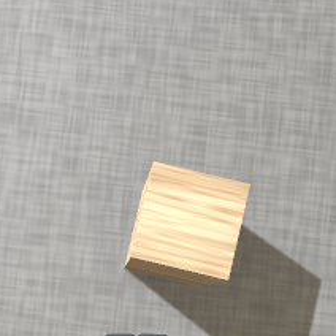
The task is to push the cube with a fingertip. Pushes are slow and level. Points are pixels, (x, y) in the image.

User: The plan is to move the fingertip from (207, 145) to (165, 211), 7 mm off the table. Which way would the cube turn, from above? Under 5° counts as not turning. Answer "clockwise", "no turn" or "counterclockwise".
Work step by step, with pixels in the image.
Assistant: In the image, it goes mostly down.
The center of mass is at (180, 230). Projected to the push's height, it's at (175, 236).
The push's line passes left of the center of mass.
Pushing down, left of the center of mass, turns it counterclockwise.
Answer: counterclockwise
